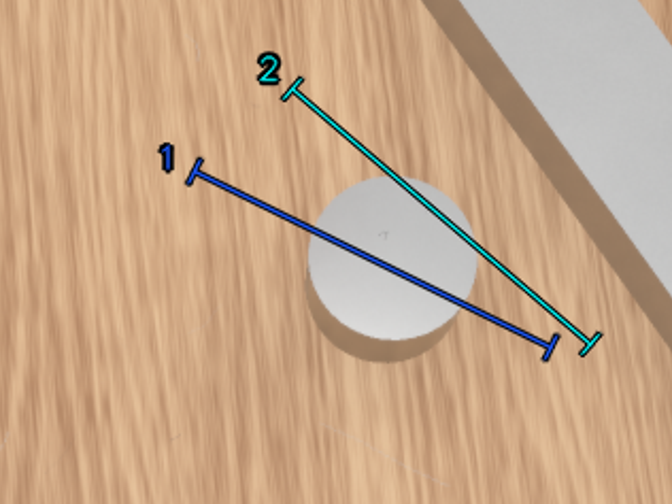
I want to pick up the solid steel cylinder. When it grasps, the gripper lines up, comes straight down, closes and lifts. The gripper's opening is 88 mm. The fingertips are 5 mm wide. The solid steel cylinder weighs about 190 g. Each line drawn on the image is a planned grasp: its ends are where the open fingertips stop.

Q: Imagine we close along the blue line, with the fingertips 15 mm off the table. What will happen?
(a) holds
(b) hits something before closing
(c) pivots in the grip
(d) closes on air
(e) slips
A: a
